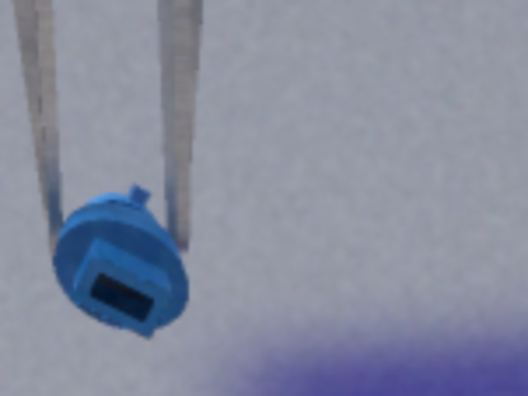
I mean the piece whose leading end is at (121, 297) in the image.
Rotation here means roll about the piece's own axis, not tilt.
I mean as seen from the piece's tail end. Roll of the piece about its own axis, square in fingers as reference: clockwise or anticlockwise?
Anticlockwise
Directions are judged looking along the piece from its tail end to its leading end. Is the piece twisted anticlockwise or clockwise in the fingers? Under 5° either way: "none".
Anticlockwise
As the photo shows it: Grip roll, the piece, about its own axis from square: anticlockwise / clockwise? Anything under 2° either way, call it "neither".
Clockwise
